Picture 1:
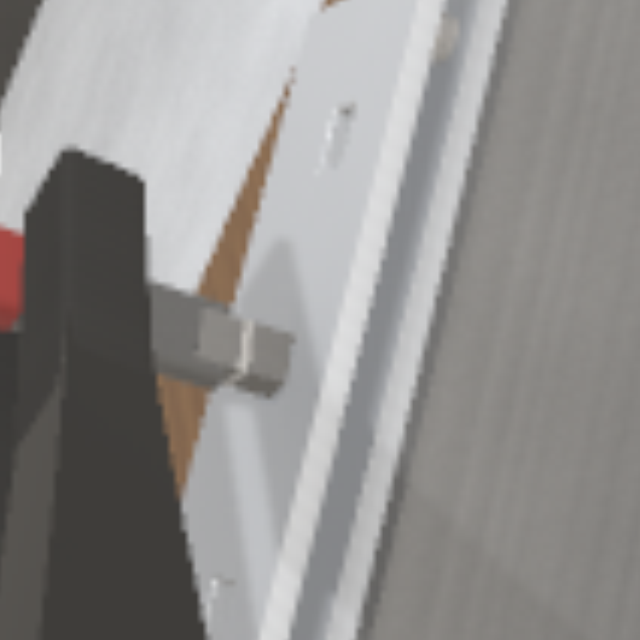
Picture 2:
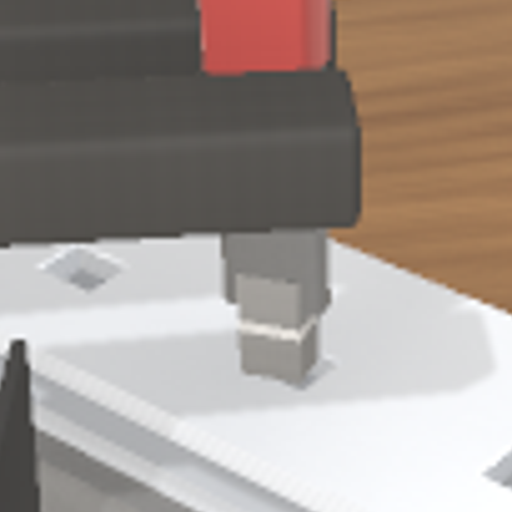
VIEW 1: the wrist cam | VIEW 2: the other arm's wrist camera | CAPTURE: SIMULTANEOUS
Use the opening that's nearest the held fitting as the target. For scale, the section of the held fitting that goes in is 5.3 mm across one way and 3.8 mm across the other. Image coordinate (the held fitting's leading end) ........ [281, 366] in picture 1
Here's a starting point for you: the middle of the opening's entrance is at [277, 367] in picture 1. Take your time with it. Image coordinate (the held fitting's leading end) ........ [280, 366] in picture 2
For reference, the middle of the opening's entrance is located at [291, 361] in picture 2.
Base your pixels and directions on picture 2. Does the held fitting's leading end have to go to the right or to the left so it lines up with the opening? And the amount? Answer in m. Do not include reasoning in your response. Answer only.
Right, 0.001 m
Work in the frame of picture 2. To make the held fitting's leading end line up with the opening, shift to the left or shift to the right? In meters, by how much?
Right, 0.001 m
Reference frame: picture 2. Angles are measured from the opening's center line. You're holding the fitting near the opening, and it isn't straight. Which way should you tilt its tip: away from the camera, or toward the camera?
away
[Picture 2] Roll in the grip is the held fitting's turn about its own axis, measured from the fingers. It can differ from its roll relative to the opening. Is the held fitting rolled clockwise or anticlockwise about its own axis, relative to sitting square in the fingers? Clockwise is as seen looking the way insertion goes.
Clockwise
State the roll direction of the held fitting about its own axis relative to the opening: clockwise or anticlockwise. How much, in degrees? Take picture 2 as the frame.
Can't tell exactly from this view: somewhere between 13° anticlockwise and 44° anticlockwise. I'd look again from closer, or from another side.
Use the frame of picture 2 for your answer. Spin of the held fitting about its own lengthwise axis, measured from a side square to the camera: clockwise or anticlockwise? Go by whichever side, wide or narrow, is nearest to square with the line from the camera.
Clockwise
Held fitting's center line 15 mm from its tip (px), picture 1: [136, 321]
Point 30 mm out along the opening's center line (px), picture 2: [270, 24]
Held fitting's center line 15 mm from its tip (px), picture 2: [272, 202]
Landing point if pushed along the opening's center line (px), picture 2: [280, 369]
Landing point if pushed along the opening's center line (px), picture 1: [283, 367]
